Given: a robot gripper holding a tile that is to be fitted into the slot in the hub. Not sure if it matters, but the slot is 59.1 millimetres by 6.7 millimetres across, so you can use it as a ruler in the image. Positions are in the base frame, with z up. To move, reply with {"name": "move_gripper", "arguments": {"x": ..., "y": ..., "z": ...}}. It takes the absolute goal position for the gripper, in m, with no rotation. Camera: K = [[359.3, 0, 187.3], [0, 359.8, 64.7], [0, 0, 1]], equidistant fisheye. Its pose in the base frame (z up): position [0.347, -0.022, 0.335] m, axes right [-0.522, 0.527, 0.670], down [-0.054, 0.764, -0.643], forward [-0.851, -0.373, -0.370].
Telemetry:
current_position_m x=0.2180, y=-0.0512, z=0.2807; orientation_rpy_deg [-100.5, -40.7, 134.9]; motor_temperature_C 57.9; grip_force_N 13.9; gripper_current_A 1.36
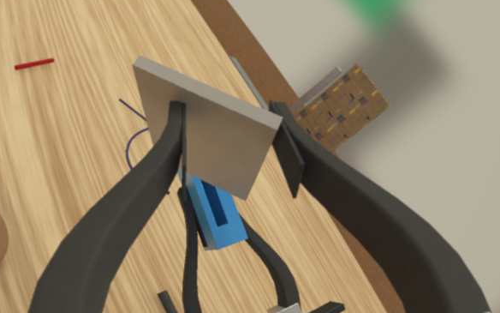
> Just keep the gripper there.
{"name": "move_gripper", "arguments": {"x": 0.2180, "y": -0.0512, "z": 0.2807}}
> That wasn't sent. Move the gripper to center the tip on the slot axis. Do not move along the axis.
{"name": "move_gripper", "arguments": {"x": 0.2156, "y": -0.0489, "z": 0.2830}}
